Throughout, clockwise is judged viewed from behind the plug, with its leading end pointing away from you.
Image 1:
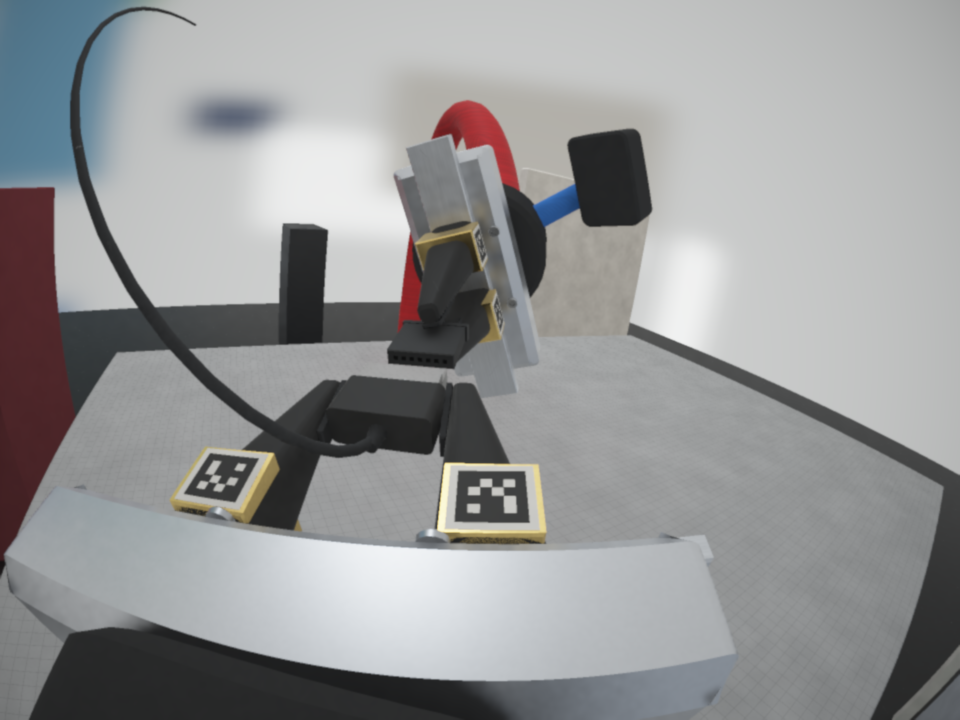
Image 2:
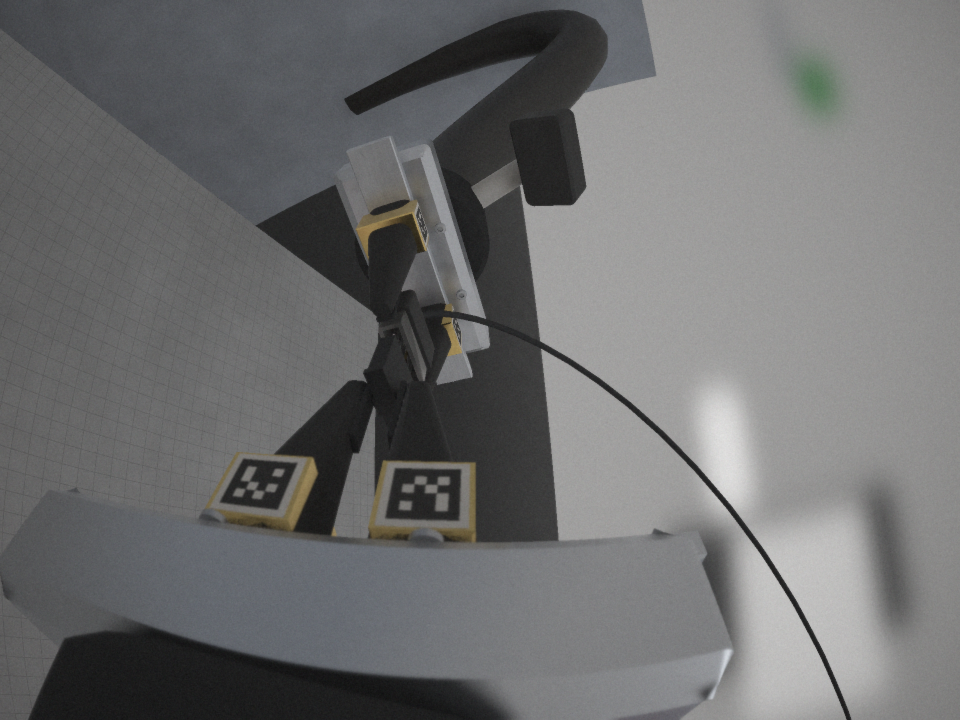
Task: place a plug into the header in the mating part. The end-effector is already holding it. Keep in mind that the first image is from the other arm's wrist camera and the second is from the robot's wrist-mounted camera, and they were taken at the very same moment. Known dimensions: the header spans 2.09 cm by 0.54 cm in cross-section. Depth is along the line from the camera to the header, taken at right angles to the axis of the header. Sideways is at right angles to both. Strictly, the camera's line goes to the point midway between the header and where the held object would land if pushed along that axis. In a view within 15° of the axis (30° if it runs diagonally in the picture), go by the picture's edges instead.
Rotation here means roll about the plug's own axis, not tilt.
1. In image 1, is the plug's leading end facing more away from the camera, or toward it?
toward

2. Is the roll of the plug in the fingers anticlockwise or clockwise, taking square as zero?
anticlockwise
